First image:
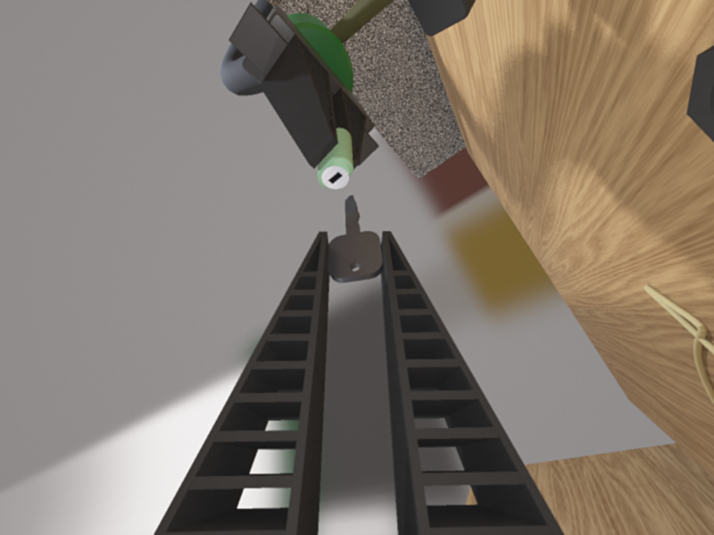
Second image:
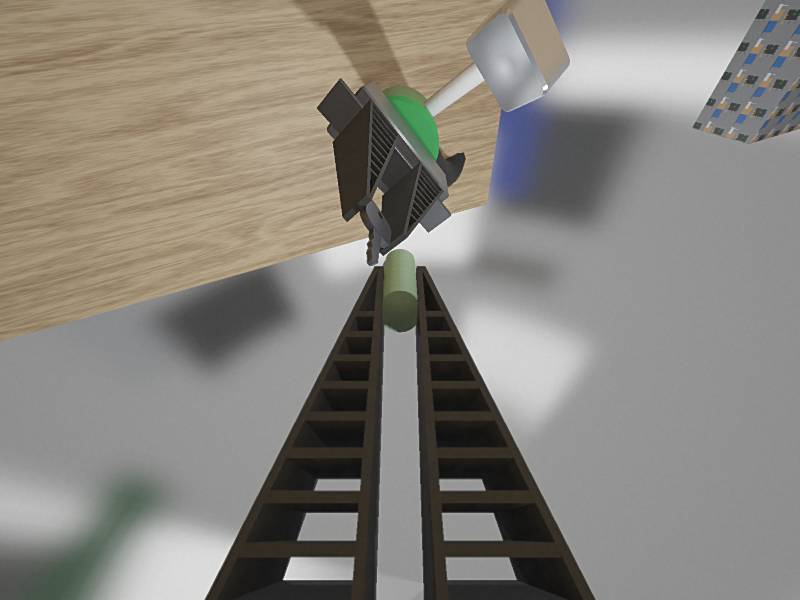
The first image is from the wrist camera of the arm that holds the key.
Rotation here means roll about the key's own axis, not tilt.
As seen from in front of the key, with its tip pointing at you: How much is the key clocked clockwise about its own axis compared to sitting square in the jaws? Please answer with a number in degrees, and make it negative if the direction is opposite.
11
